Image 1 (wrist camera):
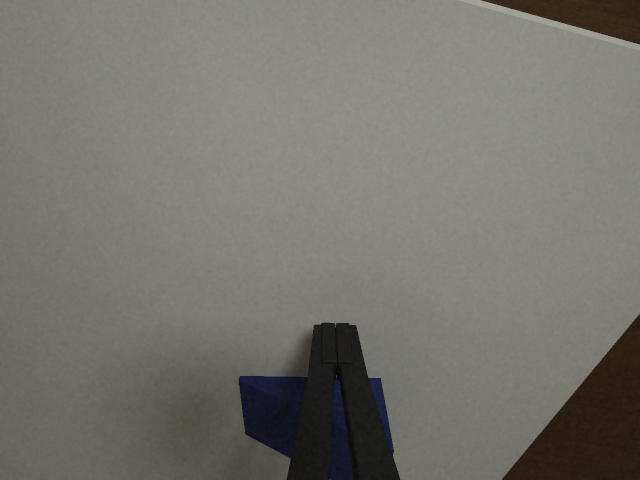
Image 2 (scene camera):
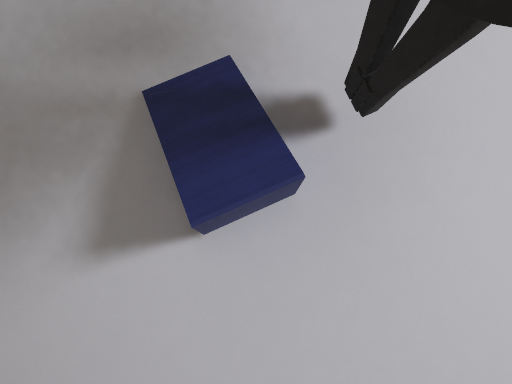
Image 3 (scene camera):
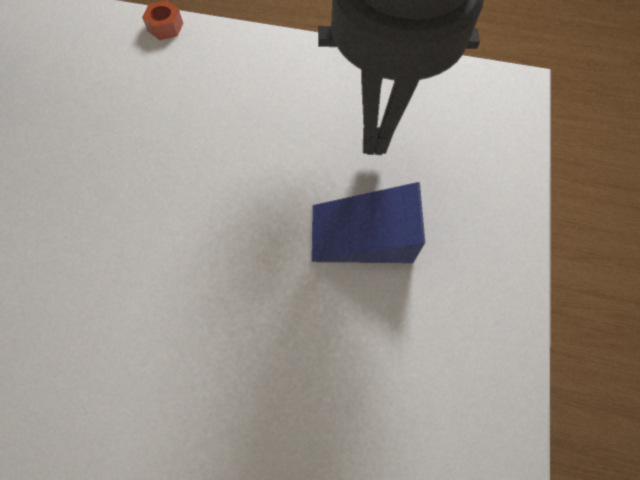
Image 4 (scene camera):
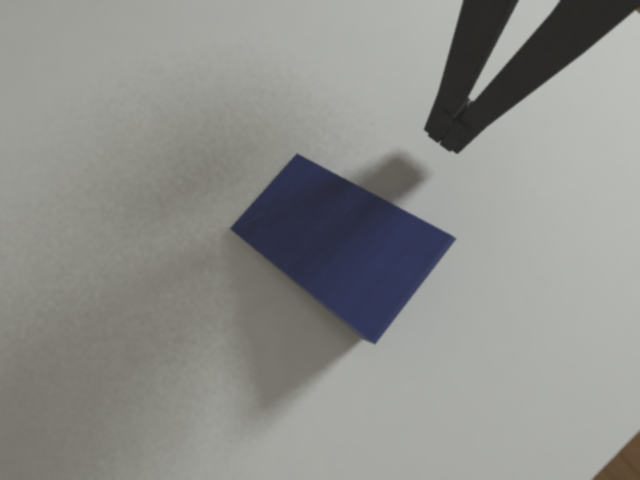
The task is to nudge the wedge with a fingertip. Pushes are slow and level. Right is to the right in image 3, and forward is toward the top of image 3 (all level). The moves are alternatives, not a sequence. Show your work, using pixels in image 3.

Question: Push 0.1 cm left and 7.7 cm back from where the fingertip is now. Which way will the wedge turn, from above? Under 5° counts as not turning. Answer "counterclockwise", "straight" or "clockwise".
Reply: Center of mass: (378, 226)
Path: (374, 149) to (378, 231)
The line of the push goes through the center of mass.
That leaves almost no lever to turn it.
Answer: straight

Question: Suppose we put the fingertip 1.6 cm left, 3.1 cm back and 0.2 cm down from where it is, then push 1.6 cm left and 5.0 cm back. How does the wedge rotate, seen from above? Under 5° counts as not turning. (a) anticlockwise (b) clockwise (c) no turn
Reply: Center of mass: (378, 226)
Path: (357, 182) to (338, 237)
Looking along the push, its line passes 2.7 cm right of the center of mass.
Pushing on the right turns it counterclockwise.
Answer: a
